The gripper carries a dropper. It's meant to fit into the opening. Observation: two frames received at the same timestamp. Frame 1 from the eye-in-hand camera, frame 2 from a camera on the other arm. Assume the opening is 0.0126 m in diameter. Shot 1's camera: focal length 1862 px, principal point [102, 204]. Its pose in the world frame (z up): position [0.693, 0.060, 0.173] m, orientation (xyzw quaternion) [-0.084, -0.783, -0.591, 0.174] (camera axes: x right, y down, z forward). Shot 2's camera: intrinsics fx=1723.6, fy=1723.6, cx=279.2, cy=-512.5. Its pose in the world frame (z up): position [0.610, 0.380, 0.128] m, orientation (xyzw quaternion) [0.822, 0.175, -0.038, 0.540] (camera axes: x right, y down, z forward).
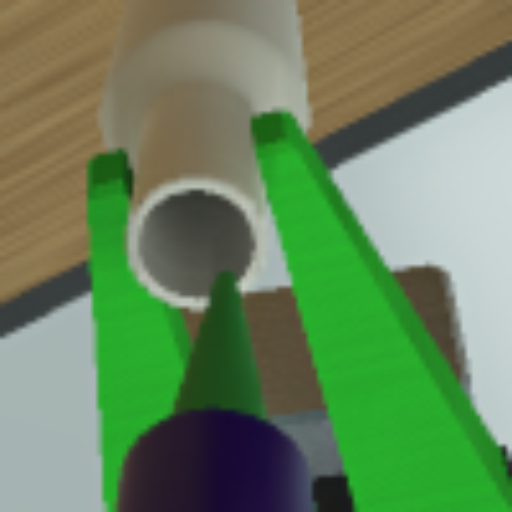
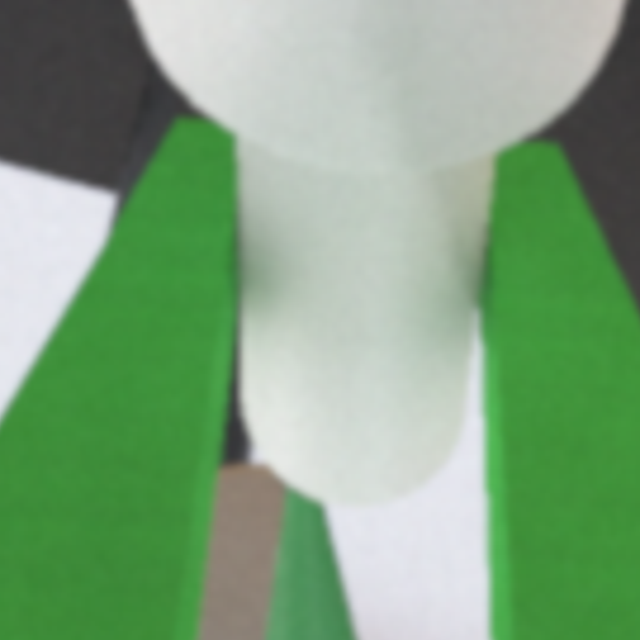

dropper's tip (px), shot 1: [226, 279]
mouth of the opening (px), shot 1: [196, 244]
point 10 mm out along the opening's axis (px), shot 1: [194, 280]
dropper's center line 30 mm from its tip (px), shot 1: [217, 451]
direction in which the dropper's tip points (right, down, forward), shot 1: [0.08, -0.47, 0.88]
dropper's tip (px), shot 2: [303, 480]
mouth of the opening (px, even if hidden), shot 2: [354, 394]
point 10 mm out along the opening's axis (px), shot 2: [351, 471]
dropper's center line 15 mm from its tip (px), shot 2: [309, 607]
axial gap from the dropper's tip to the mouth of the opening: 11.8 mm
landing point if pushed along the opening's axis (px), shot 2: [304, 389]
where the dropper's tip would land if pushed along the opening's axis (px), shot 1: [227, 237]

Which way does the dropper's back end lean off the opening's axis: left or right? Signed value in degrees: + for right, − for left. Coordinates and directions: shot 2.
3

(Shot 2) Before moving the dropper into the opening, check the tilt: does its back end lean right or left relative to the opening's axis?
right

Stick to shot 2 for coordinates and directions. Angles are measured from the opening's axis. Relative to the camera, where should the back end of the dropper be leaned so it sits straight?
Away from the camera

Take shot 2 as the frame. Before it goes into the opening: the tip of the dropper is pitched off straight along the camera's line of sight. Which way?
Away from the lens

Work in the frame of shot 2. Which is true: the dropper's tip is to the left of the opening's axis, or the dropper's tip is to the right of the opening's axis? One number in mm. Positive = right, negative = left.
-3.4

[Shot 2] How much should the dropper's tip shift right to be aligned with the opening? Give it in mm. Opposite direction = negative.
3.4

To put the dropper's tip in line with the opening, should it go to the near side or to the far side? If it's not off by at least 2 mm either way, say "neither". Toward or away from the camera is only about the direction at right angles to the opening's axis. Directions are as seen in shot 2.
neither

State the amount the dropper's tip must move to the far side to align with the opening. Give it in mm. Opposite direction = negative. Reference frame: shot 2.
-0.1
